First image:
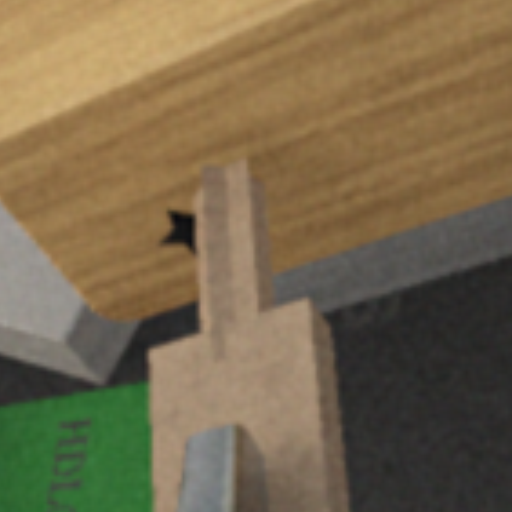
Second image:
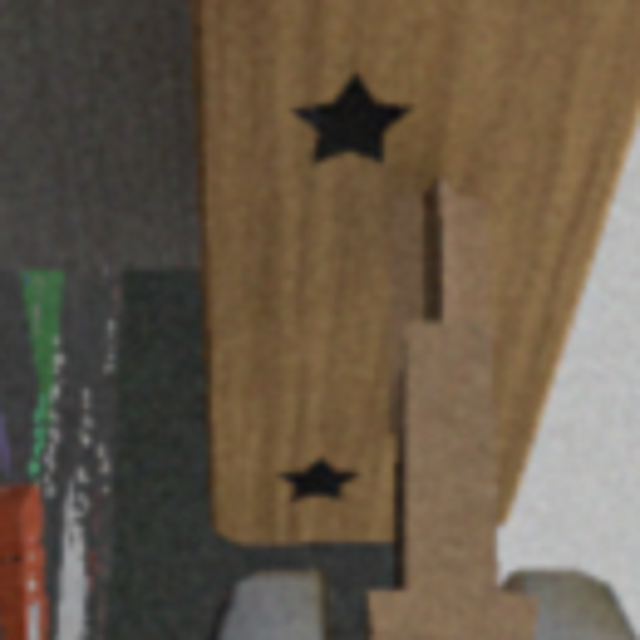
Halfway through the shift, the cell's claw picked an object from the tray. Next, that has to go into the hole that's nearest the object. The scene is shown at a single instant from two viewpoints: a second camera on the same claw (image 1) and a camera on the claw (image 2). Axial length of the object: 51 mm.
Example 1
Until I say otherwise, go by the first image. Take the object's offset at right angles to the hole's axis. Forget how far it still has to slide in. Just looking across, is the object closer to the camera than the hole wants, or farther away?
closer
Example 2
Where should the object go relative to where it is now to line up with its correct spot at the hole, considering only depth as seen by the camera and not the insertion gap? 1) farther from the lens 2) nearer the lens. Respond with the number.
1
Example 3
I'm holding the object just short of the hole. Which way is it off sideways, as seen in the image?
Right.
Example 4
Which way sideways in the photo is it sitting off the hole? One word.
right
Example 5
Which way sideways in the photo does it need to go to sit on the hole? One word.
left
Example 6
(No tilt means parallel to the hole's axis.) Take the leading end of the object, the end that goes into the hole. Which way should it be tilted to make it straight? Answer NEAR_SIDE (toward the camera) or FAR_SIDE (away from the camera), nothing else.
FAR_SIDE
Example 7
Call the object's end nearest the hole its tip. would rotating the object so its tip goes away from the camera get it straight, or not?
yes
